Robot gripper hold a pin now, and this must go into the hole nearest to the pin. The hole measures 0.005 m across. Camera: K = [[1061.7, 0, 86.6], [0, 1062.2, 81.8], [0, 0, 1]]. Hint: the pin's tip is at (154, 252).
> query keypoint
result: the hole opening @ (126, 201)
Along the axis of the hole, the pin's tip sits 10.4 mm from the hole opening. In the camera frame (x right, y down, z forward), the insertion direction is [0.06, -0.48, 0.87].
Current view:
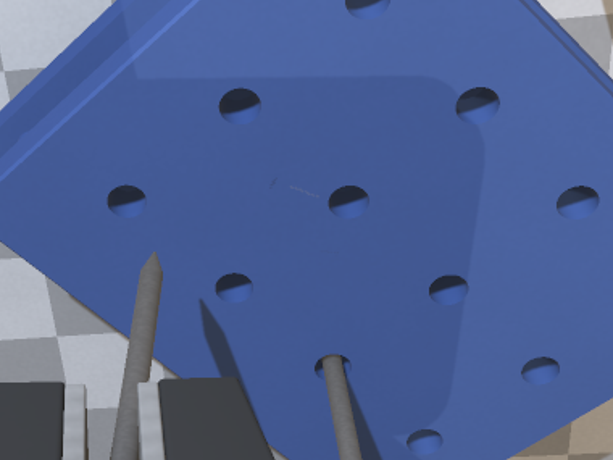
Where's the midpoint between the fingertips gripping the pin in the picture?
(112, 424)
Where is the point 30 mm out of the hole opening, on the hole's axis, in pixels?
(117, 374)
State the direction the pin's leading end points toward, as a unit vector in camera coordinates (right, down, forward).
[0.15, -0.46, 0.87]
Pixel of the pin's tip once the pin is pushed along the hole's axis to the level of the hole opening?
(155, 201)
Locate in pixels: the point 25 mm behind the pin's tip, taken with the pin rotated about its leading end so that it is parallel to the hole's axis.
(153, 415)
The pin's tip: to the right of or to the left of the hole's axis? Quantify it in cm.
right, 0.36 cm
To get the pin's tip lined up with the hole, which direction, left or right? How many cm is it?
left, 0.36 cm
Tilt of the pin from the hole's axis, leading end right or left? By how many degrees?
right, 5 degrees
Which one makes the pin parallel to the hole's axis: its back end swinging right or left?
right
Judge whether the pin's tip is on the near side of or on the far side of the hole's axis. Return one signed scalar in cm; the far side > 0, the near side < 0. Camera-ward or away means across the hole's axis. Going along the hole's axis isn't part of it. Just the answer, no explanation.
-0.02
